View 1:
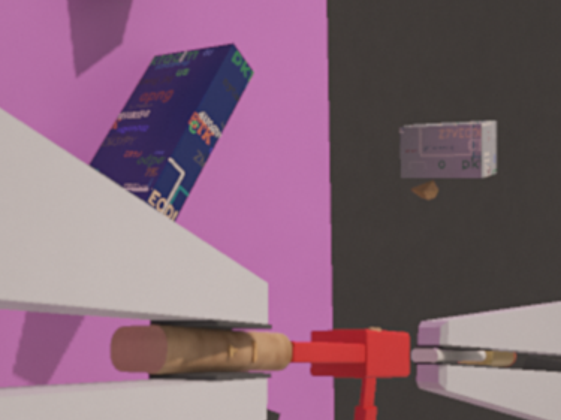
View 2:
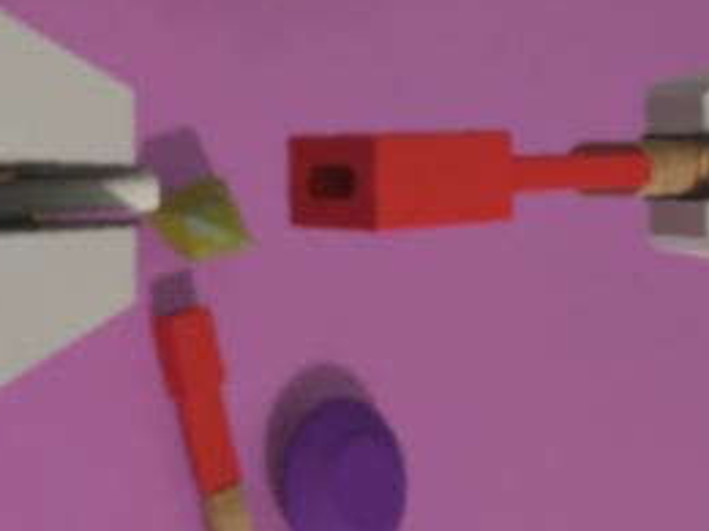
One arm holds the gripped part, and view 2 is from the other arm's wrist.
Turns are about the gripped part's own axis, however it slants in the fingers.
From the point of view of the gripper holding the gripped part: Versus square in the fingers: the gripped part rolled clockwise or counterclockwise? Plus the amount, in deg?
0 degrees
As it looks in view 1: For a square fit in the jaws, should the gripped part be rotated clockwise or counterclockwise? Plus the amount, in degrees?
0 degrees
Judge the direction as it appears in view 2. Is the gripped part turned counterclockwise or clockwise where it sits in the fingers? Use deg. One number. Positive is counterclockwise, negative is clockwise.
0
